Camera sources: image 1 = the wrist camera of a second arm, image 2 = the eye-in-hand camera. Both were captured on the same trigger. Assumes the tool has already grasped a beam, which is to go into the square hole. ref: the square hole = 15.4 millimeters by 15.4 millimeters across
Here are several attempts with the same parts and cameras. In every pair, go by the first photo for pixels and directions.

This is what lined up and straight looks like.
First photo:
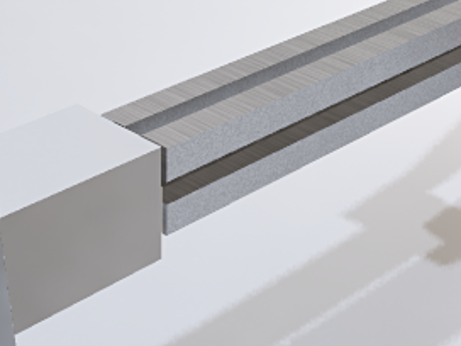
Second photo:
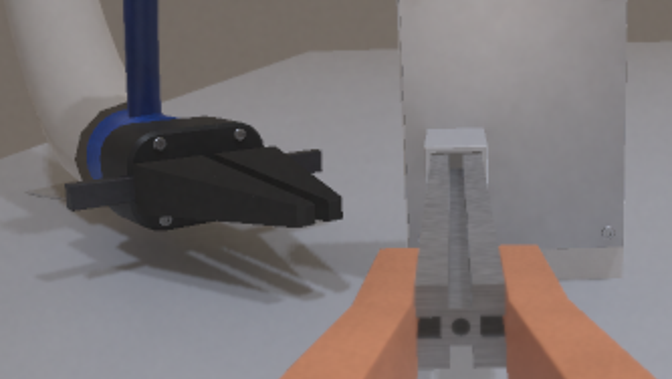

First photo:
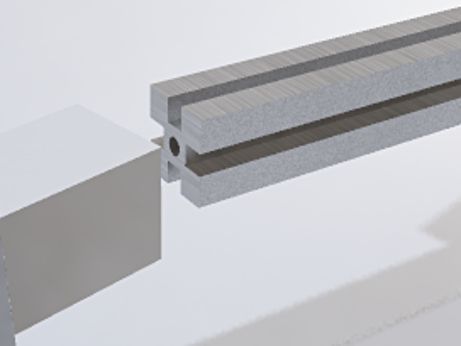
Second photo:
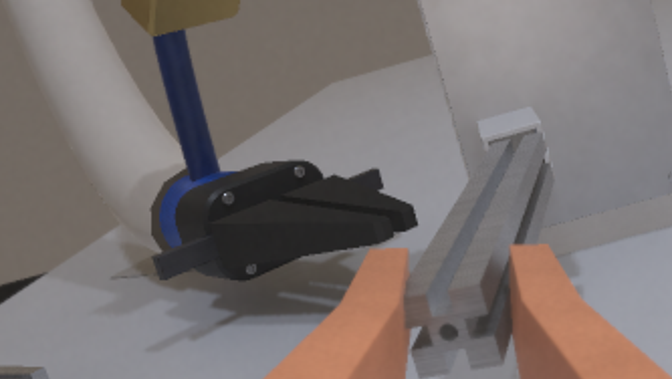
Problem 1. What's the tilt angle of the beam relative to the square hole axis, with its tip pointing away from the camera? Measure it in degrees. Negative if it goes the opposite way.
9
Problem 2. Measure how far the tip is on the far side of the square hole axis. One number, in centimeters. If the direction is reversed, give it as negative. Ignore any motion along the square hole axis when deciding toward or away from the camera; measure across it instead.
0.00

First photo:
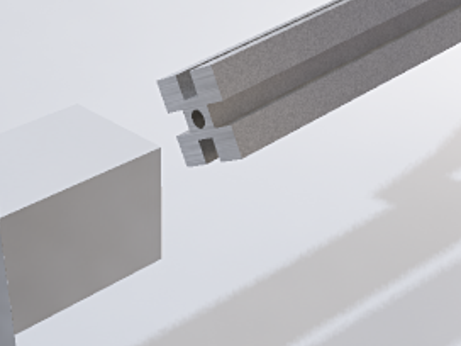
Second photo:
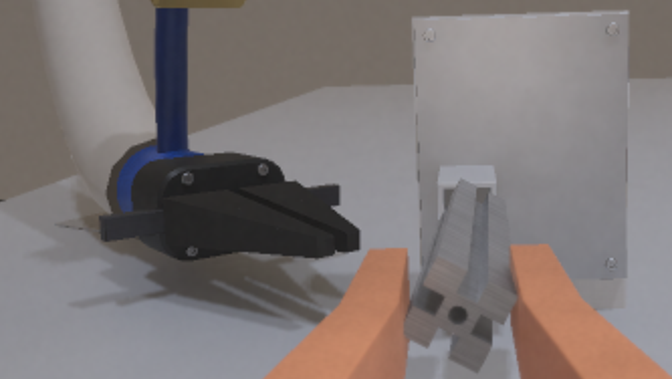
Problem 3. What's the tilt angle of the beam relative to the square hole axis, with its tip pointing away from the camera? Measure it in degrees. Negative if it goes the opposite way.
3
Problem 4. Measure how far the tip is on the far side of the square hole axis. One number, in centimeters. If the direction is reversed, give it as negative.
-0.13

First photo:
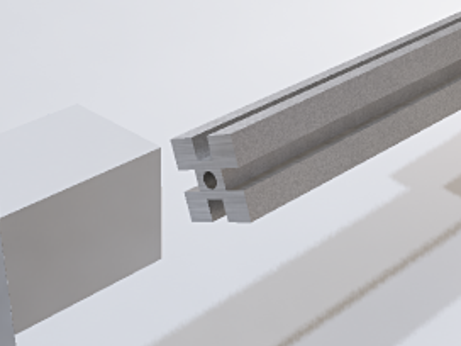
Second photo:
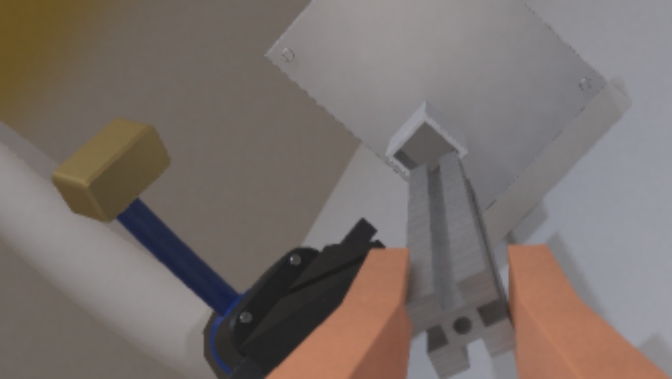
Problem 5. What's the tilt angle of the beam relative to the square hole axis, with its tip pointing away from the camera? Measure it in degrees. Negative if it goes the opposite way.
-1
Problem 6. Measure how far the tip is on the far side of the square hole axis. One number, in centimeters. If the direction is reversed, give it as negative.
0.41

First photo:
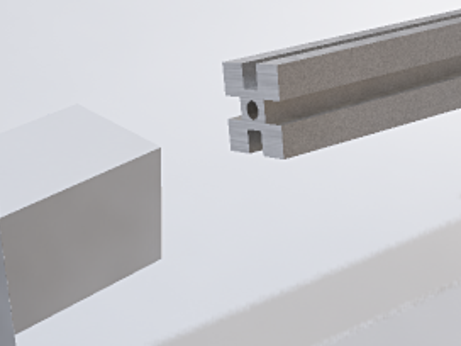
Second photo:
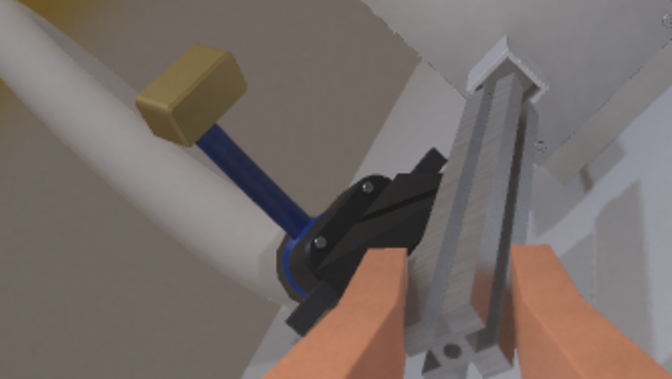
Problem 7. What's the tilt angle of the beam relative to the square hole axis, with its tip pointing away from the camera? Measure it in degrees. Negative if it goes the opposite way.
6
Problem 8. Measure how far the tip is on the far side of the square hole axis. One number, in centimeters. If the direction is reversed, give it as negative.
-0.13

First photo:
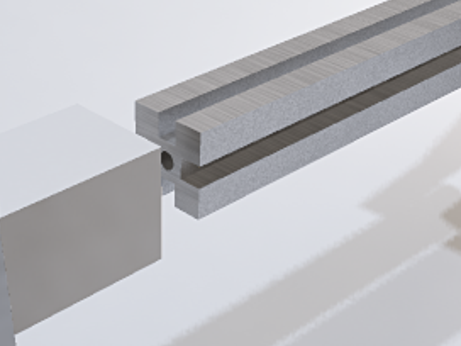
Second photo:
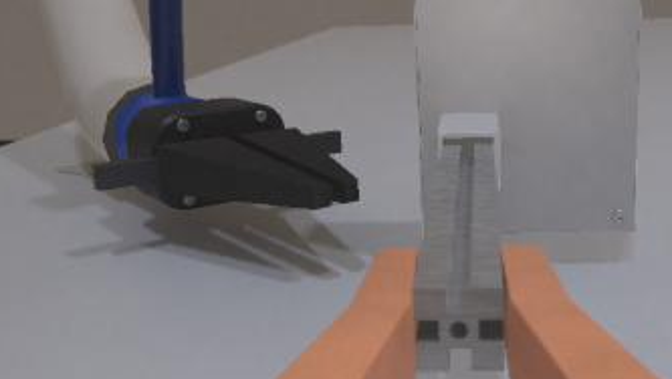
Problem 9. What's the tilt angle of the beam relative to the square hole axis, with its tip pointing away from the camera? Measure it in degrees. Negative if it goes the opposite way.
0
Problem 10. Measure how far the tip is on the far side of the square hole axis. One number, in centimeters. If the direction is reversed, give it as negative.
0.00
